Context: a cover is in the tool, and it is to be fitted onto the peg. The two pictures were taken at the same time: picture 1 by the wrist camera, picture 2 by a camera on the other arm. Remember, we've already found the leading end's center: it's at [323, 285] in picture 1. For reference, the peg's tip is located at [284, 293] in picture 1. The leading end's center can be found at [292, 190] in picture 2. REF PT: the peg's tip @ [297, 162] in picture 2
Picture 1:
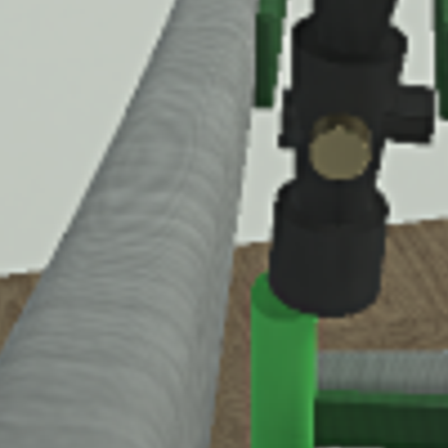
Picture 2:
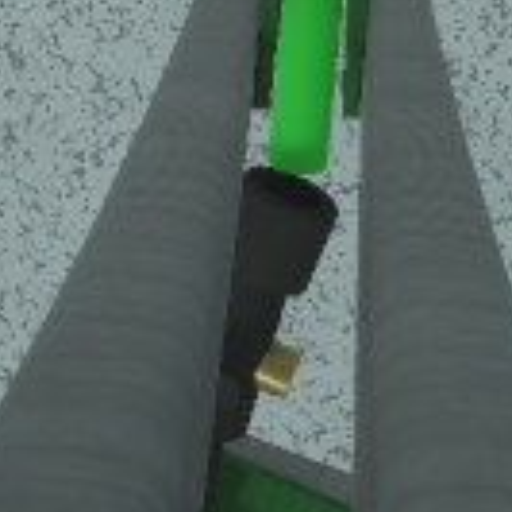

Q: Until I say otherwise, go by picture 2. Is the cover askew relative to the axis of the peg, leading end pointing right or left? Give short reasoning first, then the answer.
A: Leading end at [292, 190]
10 mm back along its center line: [255, 279]
If it were straight, that would be at [283, 285]
The difference has a component of 28.6 px left
At about 9.93 px/mm, that's 28.6 / 9.93 = 2.9 mm
Its rear end leans asin(2.9 / 10) = 17° that way, so its leading end points right
Answer: Right

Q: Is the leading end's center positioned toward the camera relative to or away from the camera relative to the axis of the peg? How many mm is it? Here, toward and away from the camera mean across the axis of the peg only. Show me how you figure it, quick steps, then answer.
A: Picture 2: leading end at [292, 190], peg at [297, 162]
Picture 1: leading end at [323, 285], peg at [284, 293]
Let g be the gap along the axis, d the offset away from picture 2's camera, and s the offset to the right in picture 2
s ≈ -0.3 mm
In picture 2 it looks 2.8 mm out along the axis: 0.93 g - 0.37 d = 2.8
In picture 1 it looks 3.6 mm across the axis (right is positive): -0.99 d - 0.16 s = 3.6
Solving: g = 1.6 mm, d = -3.6 mm
Answer: Toward, 3.6 mm
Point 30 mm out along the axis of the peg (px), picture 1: [287, 52]
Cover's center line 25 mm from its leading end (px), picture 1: [349, 37]
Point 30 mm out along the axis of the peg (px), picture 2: [272, 435]
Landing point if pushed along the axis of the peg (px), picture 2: [293, 176]
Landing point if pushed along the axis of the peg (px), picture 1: [323, 296]
